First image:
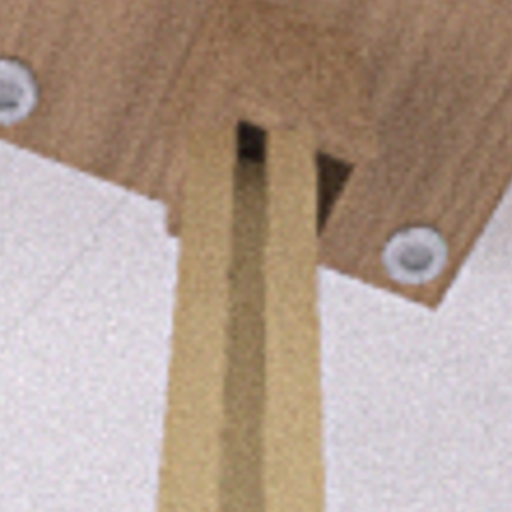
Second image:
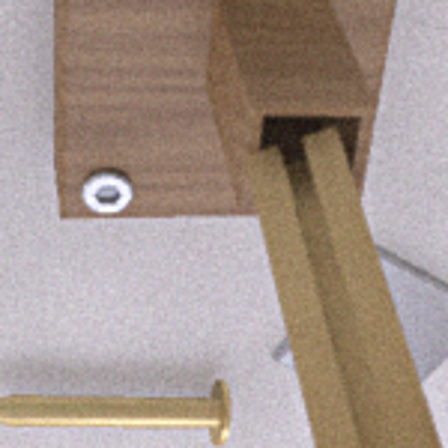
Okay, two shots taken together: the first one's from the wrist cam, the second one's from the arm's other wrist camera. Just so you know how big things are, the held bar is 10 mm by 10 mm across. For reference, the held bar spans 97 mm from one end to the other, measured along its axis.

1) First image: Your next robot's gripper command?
Swing the held bar's rear end 2.4 degrees to the right, pivoting on its tip. Twist it 22.8 degrees clockwise, as seen from its rear end. Shift the held bar 1.7 mm to the right and 1.3 mm away from the viewer. Then guide it straight in.
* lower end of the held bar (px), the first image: [249, 187]
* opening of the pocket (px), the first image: [270, 197]
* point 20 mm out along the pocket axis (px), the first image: [281, 317]
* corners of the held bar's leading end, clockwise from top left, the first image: [189, 127], [314, 129], [307, 244], [187, 241]
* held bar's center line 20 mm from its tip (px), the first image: [246, 300]
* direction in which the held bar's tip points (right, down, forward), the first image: [0.07, -0.62, 0.78]
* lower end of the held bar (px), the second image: [302, 176]
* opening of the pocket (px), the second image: [306, 157]
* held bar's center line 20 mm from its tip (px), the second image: [340, 305]
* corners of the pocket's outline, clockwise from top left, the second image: [262, 115], [361, 116], [348, 196], [253, 197]
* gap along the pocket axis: 0.5 mm
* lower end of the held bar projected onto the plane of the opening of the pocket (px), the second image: [301, 173]
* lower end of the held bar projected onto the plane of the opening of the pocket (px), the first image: [249, 184]
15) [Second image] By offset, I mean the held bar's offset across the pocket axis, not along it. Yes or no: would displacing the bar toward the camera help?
Yes
